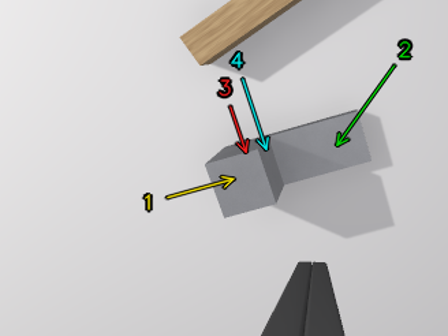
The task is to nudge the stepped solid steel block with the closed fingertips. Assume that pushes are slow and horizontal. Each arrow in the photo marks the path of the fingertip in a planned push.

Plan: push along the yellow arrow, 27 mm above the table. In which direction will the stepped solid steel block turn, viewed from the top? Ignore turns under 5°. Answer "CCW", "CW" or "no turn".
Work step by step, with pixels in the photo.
The push goes from (167, 197) to (233, 179).
In the photo, it goes mostly right.
The center of mass is at (269, 165). Projected to the push's height, it's at (266, 169).
The push's line passes through the center of mass.
Pushing right, through the center of mass, slides it with almost no turn.
Answer: no turn
